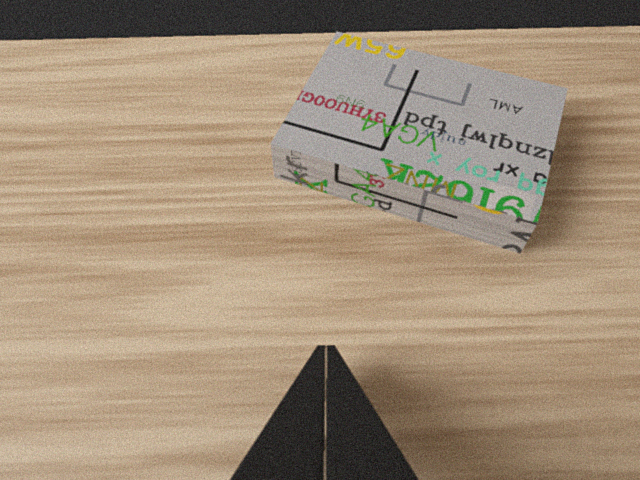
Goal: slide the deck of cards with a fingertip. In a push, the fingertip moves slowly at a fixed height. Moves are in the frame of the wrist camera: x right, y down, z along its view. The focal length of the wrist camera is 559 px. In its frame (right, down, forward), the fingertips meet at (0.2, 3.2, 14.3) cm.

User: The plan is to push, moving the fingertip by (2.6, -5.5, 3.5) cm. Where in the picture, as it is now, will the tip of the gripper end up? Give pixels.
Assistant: (406, 168)

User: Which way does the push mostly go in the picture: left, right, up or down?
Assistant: up

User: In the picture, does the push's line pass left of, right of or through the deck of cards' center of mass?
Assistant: Through it

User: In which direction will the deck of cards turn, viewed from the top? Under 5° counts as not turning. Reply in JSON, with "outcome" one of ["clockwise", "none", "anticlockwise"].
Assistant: {"outcome": "none"}
